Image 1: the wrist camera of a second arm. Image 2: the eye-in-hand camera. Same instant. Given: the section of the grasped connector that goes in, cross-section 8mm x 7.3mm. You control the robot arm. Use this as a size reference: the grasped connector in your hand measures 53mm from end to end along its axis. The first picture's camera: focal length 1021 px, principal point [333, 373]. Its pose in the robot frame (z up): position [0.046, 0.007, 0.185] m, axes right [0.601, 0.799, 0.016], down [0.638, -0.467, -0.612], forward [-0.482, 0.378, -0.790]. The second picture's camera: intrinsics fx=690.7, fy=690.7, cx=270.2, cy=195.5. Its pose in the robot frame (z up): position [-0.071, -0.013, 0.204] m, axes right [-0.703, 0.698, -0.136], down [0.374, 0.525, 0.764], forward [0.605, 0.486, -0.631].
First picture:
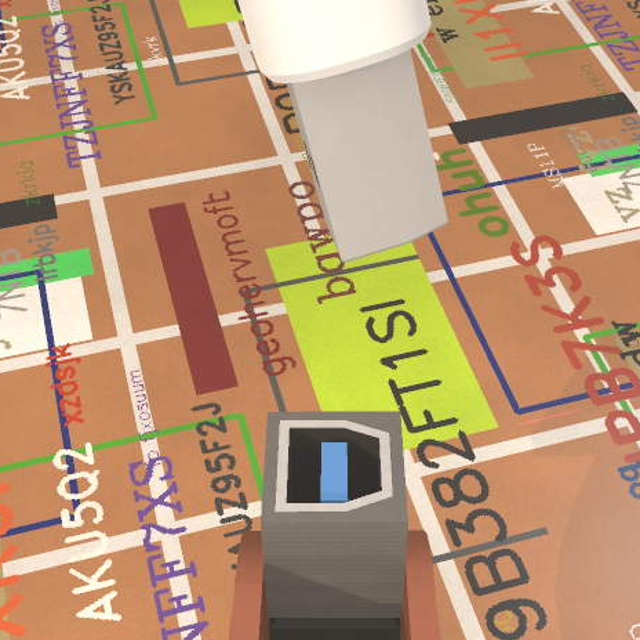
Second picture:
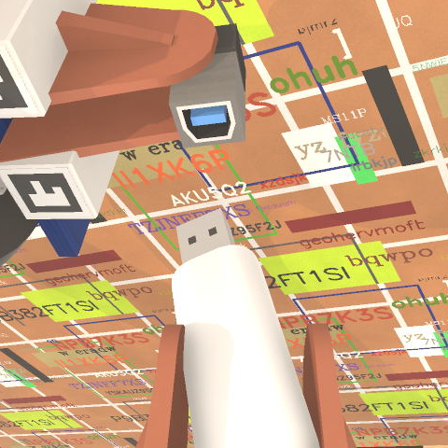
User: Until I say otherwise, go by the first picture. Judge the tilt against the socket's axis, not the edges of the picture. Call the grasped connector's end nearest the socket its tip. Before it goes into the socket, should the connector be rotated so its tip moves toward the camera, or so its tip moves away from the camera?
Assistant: It should be rotated so its tip moves away from the camera.
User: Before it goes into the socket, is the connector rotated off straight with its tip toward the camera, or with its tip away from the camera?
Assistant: It's rotated with its tip toward the camera.
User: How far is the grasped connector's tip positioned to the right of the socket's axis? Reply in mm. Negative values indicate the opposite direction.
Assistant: +3.5
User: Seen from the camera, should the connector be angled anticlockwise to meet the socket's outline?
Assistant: No
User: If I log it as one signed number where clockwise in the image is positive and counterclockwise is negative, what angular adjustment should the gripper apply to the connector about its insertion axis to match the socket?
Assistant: 10°
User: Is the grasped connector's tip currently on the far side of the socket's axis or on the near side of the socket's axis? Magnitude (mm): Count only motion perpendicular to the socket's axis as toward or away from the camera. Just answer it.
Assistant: 0.0 mm
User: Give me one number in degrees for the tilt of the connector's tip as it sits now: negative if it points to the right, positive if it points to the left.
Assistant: -15°
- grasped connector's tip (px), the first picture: [386, 227]
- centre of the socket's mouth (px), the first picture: [334, 464]
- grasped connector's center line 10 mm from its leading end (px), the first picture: [349, 80]
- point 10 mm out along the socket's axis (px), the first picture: [333, 375]
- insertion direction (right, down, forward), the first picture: [0.00, 0.73, 0.68]
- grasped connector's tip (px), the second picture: [206, 232]
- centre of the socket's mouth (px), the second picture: [208, 122]
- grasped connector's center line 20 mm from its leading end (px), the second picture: [224, 310]
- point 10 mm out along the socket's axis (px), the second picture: [206, 160]
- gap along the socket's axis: 23.5 mm
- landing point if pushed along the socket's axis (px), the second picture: [211, 136]
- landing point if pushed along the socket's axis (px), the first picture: [377, 465]
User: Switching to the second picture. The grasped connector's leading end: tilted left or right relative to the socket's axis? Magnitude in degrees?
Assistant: 9° left
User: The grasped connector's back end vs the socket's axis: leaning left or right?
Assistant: right
